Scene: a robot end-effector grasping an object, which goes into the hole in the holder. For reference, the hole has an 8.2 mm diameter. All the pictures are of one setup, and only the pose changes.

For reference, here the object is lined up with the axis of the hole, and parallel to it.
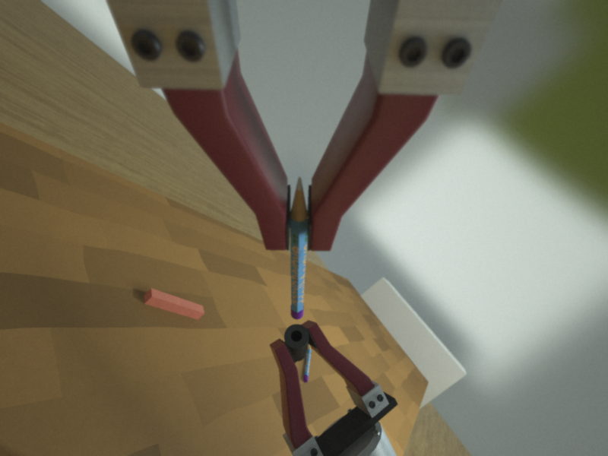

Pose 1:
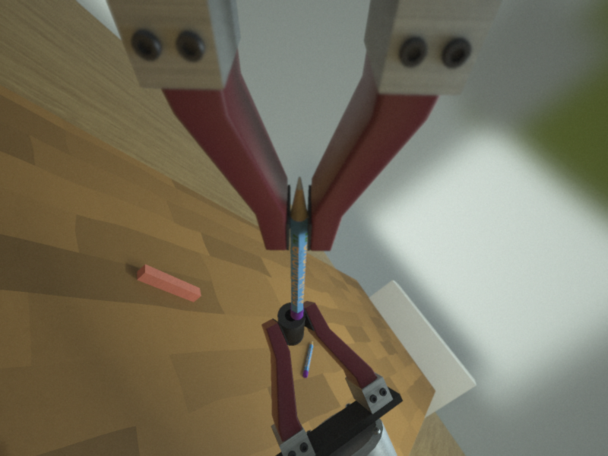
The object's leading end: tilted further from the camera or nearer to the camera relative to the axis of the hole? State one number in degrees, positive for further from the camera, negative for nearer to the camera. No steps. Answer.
0.0
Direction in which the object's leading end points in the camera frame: [-0.02, 0.62, 0.79]

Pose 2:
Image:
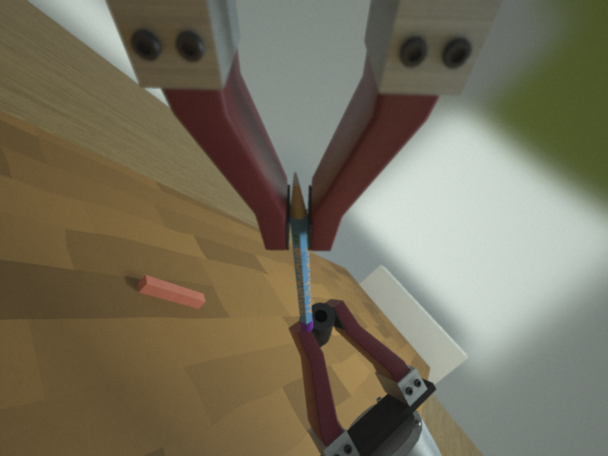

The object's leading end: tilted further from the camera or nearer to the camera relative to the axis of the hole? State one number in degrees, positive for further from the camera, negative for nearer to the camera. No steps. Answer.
-6.2
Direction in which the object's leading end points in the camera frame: [0.05, 0.69, 0.72]

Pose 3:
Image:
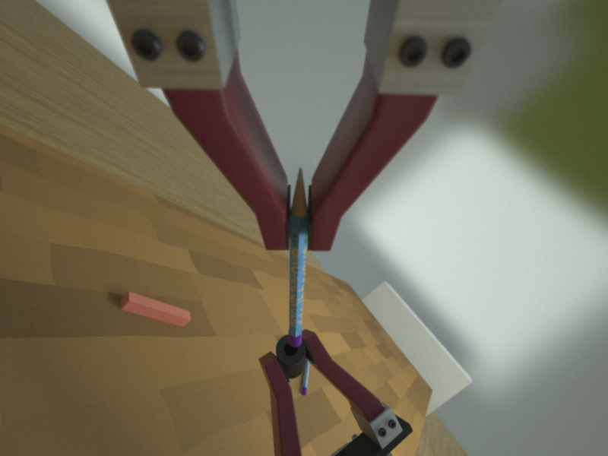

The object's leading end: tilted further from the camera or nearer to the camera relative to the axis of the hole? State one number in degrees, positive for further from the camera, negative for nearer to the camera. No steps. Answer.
-11.2
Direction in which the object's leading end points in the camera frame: [-0.03, 0.76, 0.64]

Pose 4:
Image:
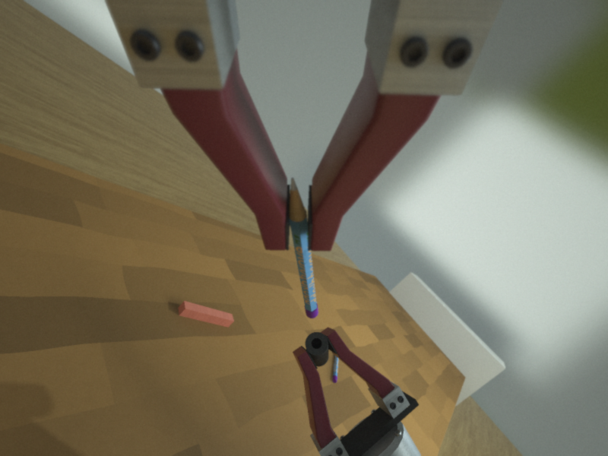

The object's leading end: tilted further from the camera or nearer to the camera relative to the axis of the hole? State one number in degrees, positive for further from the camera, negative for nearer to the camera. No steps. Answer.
0.0
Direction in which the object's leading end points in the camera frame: [0.08, 0.61, 0.79]

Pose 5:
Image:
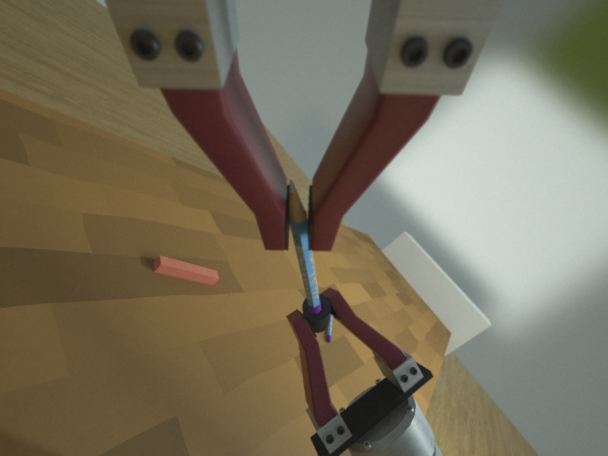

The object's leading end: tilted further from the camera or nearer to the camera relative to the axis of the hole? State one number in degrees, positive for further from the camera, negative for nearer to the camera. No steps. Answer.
-5.8
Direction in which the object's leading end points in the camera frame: [0.11, 0.58, 0.81]

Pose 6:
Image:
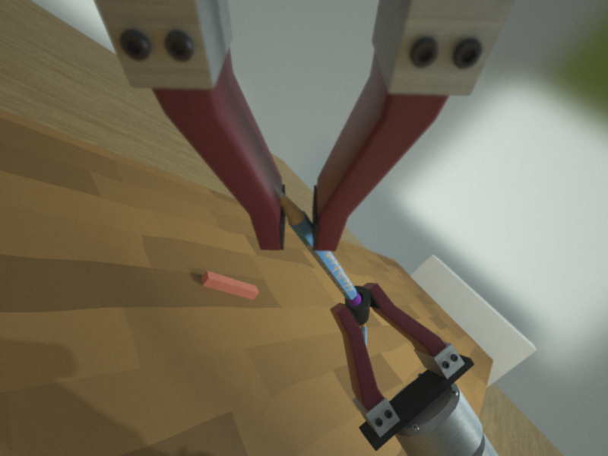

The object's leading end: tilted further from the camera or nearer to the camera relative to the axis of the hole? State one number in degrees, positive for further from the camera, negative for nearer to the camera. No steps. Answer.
4.2
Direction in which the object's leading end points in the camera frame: [0.38, 0.51, 0.77]

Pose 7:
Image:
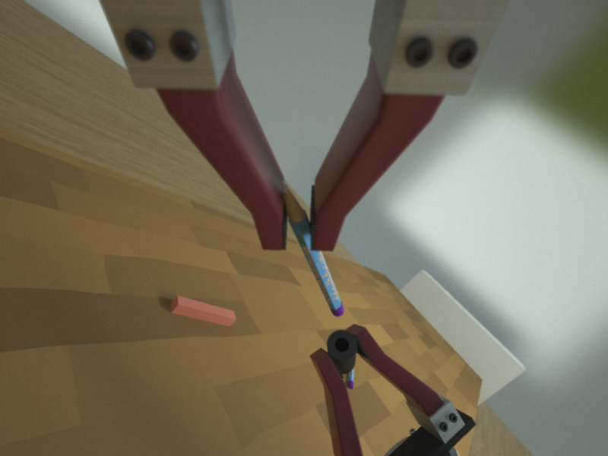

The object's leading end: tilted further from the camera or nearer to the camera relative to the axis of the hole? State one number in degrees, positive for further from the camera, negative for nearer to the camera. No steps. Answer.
0.8
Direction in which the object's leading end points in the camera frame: [0.26, 0.59, 0.77]
